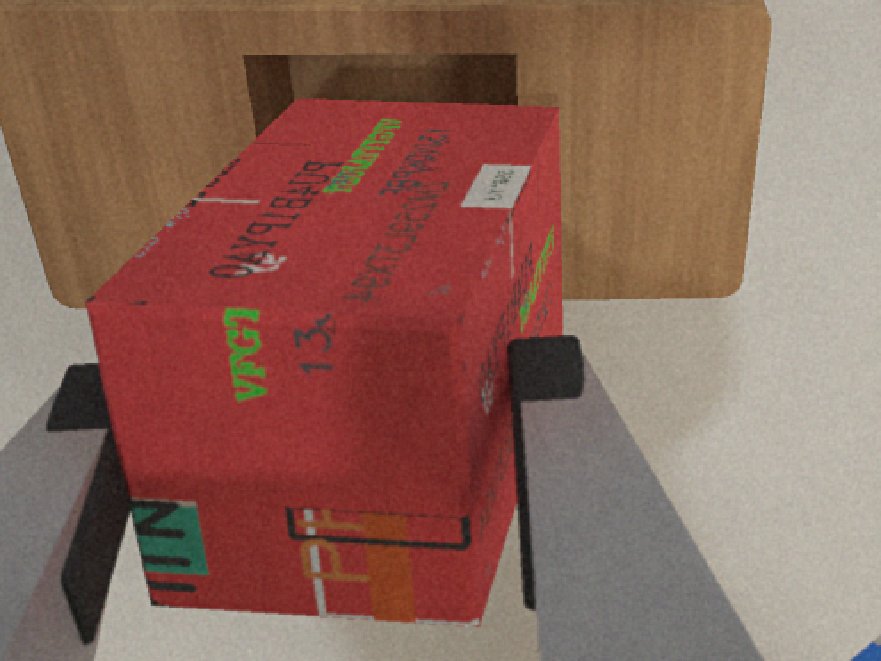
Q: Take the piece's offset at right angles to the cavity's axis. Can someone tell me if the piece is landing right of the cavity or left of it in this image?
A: It's landing right of it.
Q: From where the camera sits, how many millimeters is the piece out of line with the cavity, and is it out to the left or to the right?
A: 7 mm, to the right
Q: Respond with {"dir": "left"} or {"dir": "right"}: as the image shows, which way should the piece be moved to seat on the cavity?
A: {"dir": "left"}
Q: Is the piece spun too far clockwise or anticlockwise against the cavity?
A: anticlockwise
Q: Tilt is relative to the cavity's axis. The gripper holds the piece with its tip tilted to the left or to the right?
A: The tip is tilted to the right.
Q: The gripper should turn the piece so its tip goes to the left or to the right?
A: So the tip goes to the left.
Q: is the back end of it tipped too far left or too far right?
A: left
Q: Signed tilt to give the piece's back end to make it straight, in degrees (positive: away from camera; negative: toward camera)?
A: +10°
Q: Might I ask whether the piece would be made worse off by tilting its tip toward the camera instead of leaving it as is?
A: No
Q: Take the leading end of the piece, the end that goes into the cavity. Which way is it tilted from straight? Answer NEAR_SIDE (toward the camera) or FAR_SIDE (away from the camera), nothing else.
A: FAR_SIDE
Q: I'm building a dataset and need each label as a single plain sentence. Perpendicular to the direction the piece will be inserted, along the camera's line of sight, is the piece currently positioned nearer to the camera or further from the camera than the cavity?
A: It is positioned nearer to the camera.
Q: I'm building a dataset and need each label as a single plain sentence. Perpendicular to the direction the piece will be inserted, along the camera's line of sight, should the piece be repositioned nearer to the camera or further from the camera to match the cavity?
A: It should be repositioned further from the camera.
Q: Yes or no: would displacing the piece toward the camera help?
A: No
